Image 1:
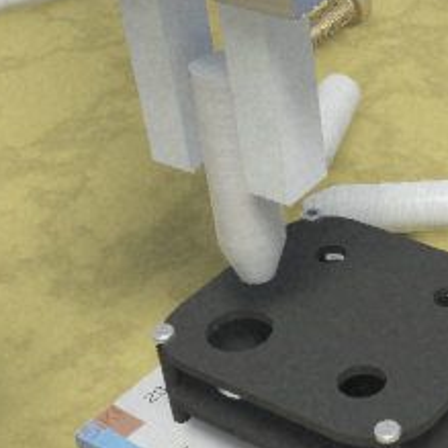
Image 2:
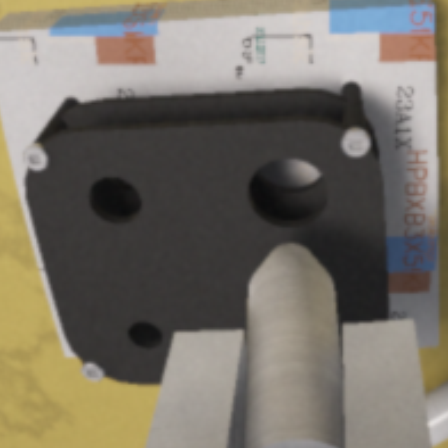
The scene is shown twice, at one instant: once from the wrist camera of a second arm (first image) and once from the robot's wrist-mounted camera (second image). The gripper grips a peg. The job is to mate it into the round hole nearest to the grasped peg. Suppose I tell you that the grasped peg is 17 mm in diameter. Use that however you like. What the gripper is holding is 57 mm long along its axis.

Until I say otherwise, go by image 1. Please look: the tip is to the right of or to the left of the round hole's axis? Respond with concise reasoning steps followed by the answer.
Tip at (257, 274), round hole at (239, 330)
Gap along the axis ≈ 11.5 mm
Pushed straight in, it lands at (263, 309)
Its miss has a component of 27.5 px right
Scale that way ≈ 3.9 px/mm
Offset = 27.5 / 3.9 = 7.1 mm
Final answer: right
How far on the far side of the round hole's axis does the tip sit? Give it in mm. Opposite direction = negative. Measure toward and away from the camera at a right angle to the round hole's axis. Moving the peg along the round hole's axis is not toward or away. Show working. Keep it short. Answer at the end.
Image 1: tip at (257, 274), round hole at (239, 330)
Image 2: tip at (290, 260), round hole at (287, 194)
Let g be the gap along the axis, d the offset away from image 1's camera, and s the offset to the right in image 1
s ≈ 7.0 mm
In image 1 it looks 13.2 mm out along the axis: 0.79 g + 0.61 d - 0.01 s = 13.2
In image 2 it looks 1.6 mm across the axis (right is positive): 0.82 d - 0.57 s = 1.6
Solving: g = 11.5 mm, d = 6.8 mm
Final answer: 6.8
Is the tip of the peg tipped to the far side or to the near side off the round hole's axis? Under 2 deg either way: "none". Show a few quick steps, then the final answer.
Tip at (257, 274)
50 mm back along its center line: (229, 90)
If it were straight, that would be at (228, 97)
The difference has a component of 7.2 px to the far side
At about 2.02 px/mm, that's 7.2 / 2.02 = 3.6 mm
Its back end leans asin(3.6 / 50) = 4° that way, so its tip points to the near side
Final answer: near side
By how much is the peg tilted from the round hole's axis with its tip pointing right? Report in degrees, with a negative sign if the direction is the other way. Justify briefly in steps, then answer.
Tip at (257, 274)
50 mm back along its center line: (229, 90)
If it were straight, that would be at (228, 97)
The difference has a component of 2.3 px right
At about 4.37 px/mm, that's 2.3 / 4.37 = 0.5 mm
Its back end leans asin(0.5 / 50) = 1° that way, so its tip points left
Final answer: -1
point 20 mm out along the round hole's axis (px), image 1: (227, 266)
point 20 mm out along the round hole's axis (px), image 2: (284, 244)
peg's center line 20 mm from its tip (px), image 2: (292, 323)
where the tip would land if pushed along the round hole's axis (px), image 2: (292, 231)
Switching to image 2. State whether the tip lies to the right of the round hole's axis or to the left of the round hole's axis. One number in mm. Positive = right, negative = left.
1.5
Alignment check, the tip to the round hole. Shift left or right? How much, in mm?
left, 1.5 mm
